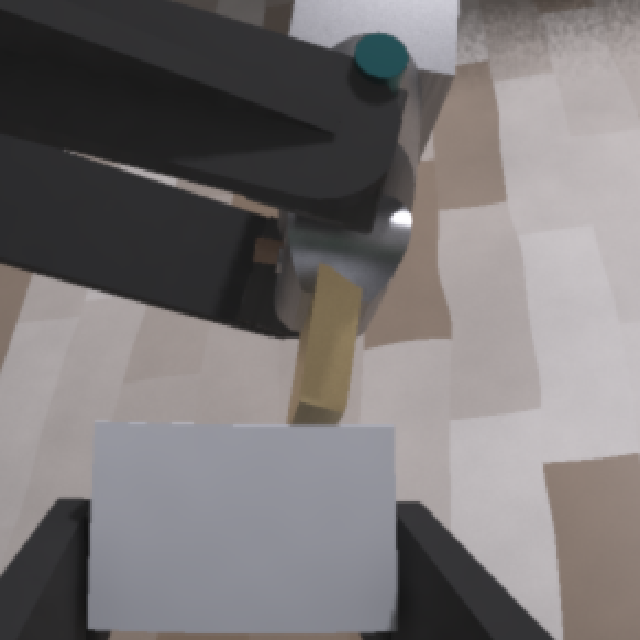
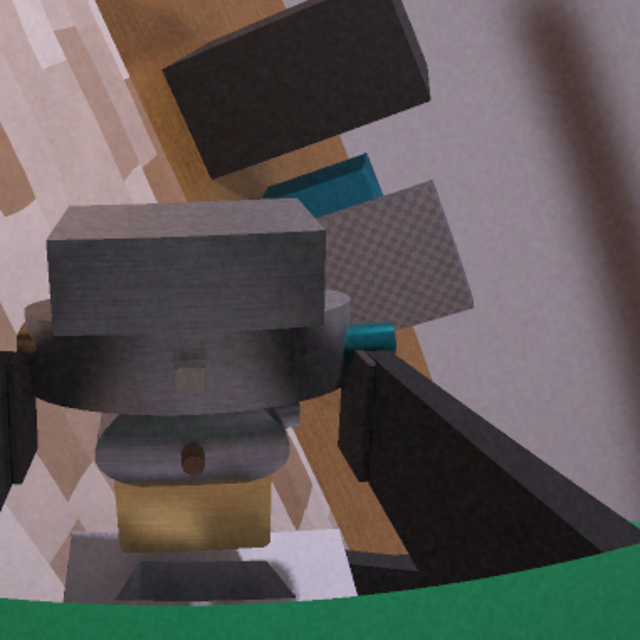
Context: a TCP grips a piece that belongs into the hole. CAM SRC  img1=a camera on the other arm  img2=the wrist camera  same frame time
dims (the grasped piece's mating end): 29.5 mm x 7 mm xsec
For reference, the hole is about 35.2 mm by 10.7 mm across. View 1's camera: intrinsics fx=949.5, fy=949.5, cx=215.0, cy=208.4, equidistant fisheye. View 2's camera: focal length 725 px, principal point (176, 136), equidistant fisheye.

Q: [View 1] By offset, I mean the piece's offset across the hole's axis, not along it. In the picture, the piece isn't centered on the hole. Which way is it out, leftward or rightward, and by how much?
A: Rightward, 7.1 mm

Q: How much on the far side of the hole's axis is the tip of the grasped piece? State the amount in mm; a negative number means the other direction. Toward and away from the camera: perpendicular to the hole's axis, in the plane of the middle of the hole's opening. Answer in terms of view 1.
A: +2.5

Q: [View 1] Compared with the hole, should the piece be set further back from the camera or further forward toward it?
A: Further forward

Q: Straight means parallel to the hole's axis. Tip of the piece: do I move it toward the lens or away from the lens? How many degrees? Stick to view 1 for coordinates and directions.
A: Away from the lens, 4°

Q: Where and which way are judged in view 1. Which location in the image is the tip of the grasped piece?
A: (313, 425)

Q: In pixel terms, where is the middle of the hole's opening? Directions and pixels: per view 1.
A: (266, 452)

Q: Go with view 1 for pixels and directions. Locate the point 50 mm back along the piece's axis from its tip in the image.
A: (352, 139)

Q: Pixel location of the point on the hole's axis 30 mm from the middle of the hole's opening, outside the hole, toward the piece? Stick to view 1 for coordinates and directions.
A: (266, 261)

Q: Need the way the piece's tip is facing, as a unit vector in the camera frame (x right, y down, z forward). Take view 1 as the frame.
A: [-0.17, 0.90, -0.41]

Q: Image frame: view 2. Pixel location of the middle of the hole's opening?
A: (204, 580)

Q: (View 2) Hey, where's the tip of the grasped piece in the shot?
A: (194, 541)

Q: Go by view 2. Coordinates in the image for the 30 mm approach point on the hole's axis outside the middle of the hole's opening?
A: (213, 473)

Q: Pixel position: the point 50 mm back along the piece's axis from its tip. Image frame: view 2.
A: (187, 315)

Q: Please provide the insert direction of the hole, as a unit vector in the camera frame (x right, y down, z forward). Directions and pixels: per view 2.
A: [-0.03, 0.96, 0.26]

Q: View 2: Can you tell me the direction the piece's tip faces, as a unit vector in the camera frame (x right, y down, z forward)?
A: [0.03, 0.99, 0.11]

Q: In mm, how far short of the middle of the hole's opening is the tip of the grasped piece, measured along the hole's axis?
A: 4.4 mm

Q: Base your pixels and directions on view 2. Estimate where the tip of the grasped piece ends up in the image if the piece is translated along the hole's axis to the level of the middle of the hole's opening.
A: (193, 555)

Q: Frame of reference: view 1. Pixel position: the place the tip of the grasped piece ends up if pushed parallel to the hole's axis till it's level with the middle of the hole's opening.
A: (313, 454)
